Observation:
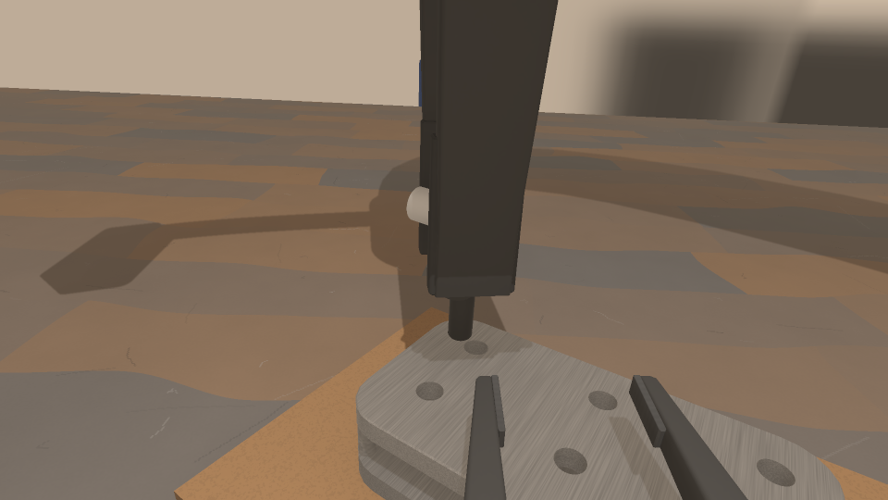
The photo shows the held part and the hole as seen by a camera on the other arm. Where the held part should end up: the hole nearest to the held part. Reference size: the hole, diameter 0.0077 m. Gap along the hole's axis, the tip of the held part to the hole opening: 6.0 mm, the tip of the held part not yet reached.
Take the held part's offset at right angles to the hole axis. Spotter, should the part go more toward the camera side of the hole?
No
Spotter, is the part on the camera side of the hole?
Yes
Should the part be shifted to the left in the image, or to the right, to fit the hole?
It should be shifted to the right.
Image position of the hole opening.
(476, 347)
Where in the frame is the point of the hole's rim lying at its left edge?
(463, 346)
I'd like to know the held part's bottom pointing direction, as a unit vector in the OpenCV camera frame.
[-0.04, 0.88, 0.46]
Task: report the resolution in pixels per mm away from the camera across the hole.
1.9
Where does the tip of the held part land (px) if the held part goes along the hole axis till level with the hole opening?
(458, 349)
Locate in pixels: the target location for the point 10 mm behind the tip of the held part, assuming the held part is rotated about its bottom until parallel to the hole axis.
(461, 305)
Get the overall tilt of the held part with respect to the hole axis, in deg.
3.5°
